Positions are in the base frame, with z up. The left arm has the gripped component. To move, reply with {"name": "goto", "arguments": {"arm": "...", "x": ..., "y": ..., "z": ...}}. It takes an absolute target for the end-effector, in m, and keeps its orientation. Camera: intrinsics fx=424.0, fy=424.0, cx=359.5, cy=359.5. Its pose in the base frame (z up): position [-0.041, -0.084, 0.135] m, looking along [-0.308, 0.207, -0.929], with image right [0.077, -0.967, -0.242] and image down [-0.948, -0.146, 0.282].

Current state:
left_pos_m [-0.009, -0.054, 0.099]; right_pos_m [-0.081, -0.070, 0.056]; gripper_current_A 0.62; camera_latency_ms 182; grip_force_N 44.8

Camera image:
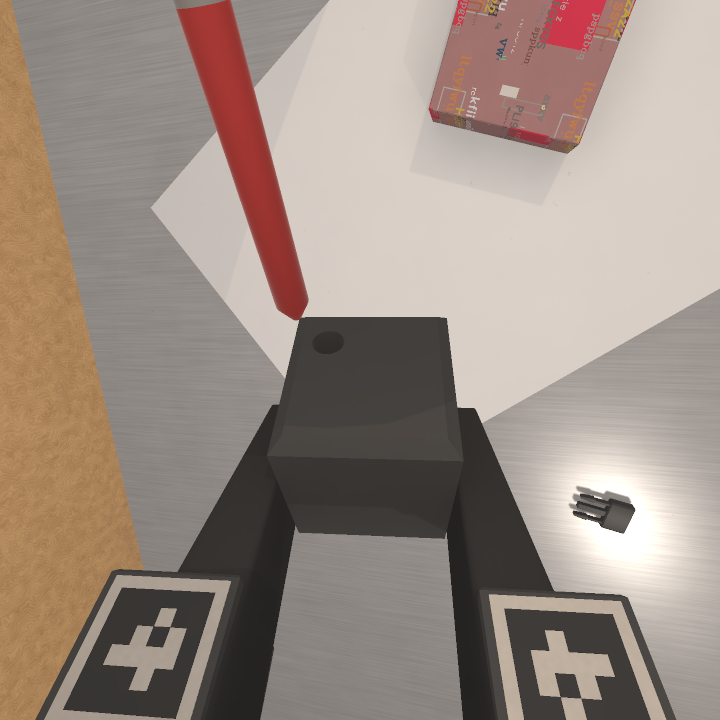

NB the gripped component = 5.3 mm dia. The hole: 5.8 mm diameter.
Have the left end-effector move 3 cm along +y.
{"name": "goto", "arguments": {"arm": "left", "x": -0.009, "y": -0.024, "z": 0.099}}

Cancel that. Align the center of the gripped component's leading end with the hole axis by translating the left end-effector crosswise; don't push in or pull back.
{"name": "goto", "arguments": {"arm": "left", "x": -0.008, "y": -0.058, "z": 0.098}}
